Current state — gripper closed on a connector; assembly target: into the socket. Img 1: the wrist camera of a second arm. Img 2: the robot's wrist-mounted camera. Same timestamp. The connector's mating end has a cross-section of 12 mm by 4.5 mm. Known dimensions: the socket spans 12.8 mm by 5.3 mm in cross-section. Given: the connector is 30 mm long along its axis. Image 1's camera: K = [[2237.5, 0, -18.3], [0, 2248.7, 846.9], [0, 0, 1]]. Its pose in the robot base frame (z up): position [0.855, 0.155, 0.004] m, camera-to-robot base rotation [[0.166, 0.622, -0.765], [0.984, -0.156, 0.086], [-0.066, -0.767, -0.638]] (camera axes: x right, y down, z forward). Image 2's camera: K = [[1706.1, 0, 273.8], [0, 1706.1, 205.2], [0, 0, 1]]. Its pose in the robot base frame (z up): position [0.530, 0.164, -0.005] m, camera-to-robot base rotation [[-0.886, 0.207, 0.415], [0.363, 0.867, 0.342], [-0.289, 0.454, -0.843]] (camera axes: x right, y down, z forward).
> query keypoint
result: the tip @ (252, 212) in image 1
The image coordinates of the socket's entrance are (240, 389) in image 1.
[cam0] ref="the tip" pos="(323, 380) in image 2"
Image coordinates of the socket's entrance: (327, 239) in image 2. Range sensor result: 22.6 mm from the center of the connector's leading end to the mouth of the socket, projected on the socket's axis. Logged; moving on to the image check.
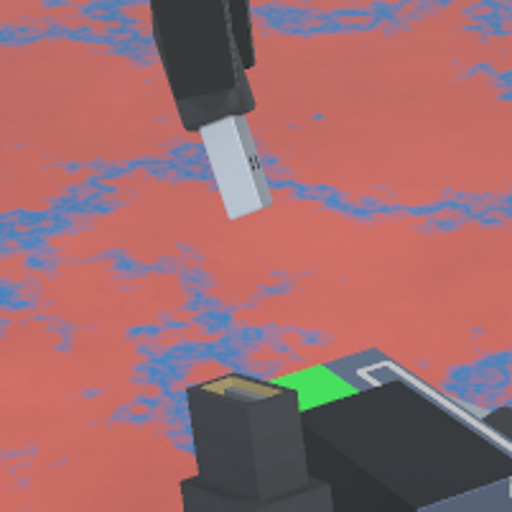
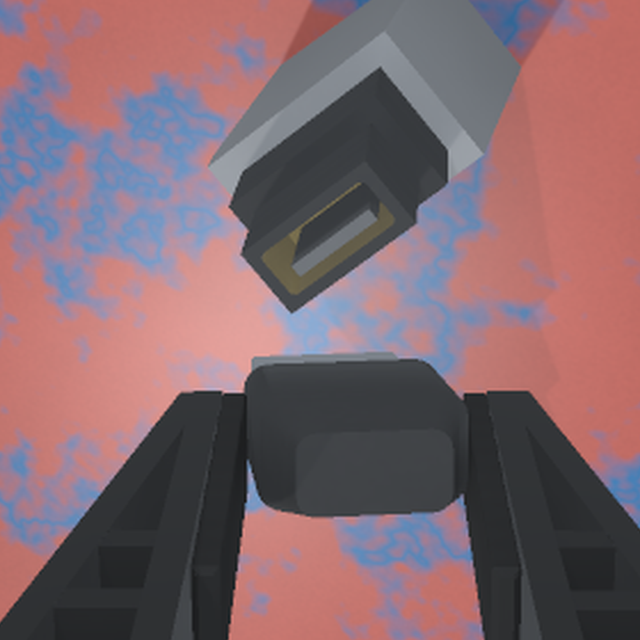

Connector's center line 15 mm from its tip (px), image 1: (214, 97)
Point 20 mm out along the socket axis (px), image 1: (220, 239)
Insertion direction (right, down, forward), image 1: [0.18, 0.88, 0.45]
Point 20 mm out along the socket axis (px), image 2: (310, 319)
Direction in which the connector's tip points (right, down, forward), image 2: [-0.08, -0.10, 0.99]
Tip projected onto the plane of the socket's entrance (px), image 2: (341, 281)
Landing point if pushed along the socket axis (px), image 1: (273, 382)
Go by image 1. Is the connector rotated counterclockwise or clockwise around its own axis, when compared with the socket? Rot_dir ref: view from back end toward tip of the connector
Clockwise
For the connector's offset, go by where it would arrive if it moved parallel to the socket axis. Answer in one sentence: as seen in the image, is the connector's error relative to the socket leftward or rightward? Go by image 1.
Its error is rightward.
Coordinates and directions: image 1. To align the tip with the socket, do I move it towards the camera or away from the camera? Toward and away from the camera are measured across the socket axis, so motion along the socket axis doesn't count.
Towards
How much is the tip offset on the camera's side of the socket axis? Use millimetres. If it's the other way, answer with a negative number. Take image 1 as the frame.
-0.7
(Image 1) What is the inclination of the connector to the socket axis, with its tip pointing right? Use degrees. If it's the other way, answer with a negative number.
+11
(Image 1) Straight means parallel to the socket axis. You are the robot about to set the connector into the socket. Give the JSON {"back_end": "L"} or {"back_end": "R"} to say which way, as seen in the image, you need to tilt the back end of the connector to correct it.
{"back_end": "R"}
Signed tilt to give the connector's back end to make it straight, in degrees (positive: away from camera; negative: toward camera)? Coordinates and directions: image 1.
-13°
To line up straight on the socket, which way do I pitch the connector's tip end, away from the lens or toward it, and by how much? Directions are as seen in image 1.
Away from the lens, 13°
